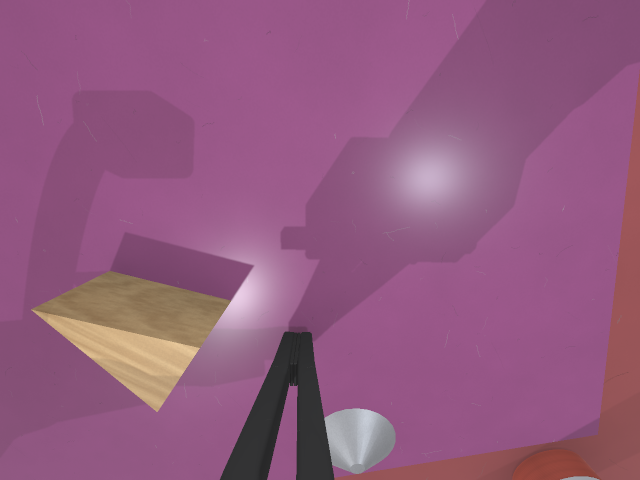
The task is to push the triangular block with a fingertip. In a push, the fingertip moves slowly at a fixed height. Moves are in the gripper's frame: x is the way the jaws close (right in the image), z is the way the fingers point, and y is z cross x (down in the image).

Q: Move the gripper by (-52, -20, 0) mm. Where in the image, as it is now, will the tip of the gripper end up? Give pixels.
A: (199, 309)

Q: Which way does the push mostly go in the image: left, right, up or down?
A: left

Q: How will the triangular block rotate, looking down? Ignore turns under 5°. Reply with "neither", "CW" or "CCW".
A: CCW

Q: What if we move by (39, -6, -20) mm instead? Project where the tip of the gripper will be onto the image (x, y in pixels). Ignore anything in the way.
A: (378, 363)

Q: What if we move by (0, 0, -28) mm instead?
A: (292, 386)

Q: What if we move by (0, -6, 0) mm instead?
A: (297, 333)

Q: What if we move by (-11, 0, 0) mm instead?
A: (277, 341)
